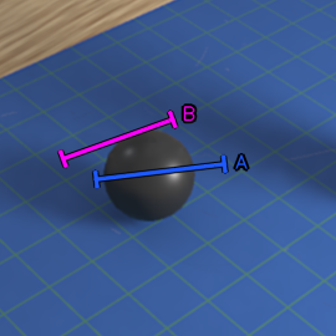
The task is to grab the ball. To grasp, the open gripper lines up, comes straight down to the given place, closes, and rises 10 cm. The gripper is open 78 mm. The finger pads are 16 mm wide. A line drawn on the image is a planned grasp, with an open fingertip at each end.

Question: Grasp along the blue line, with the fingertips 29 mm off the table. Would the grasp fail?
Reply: No.
